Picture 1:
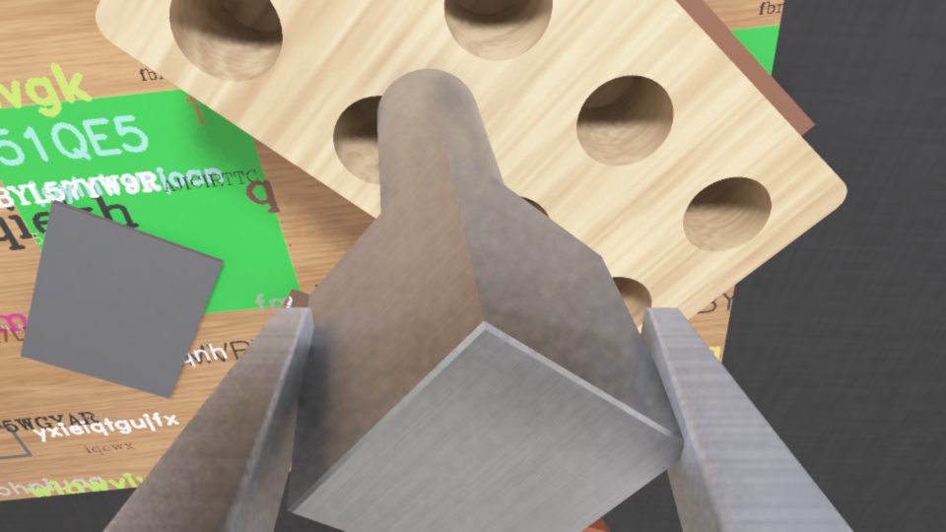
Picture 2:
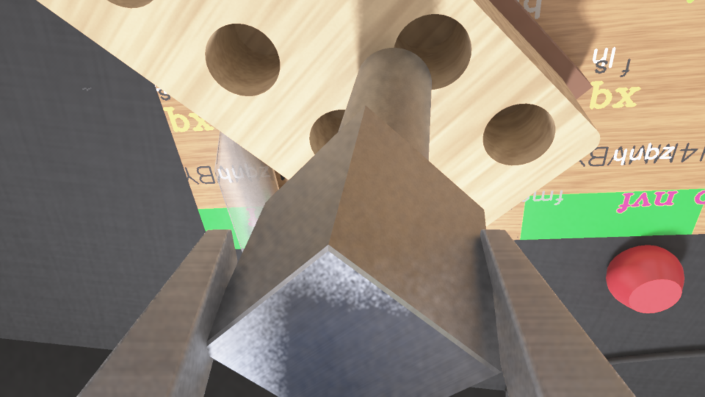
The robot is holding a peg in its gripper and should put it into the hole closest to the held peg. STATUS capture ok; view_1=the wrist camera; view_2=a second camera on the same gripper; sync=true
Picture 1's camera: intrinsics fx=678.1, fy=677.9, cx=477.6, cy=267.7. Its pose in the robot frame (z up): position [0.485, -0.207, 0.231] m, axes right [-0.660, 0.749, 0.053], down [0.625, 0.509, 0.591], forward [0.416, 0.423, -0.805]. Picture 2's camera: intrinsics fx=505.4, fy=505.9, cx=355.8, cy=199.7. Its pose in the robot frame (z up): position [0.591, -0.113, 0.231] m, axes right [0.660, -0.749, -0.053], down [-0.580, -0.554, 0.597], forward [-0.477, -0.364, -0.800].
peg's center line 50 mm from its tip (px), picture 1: (446, 217)
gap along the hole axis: 3.5 mm
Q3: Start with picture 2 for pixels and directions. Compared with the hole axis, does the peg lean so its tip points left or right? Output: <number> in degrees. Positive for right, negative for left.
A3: 5
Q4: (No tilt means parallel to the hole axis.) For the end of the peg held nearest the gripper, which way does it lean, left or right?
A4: left
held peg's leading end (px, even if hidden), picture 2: (394, 82)
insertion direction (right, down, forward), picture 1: [-0.05, -0.59, 0.80]
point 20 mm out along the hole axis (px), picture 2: (436, 77)
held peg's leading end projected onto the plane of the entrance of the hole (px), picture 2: (394, 78)
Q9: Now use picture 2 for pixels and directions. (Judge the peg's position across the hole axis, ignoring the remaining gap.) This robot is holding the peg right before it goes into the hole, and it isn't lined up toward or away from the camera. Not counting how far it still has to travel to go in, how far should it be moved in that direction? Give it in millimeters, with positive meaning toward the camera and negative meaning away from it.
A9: +6.9 mm
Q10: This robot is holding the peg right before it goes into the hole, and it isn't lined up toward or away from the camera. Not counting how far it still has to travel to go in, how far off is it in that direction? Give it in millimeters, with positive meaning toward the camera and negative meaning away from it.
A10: -6.9 mm
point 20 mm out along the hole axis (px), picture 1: (377, 178)
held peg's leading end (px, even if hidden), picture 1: (427, 115)
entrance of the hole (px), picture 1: (382, 142)
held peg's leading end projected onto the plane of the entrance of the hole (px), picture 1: (427, 109)
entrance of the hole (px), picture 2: (432, 53)
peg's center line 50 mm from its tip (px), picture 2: (379, 161)
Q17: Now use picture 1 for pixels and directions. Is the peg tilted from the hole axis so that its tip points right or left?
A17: left
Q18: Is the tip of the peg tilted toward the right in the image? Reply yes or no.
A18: no
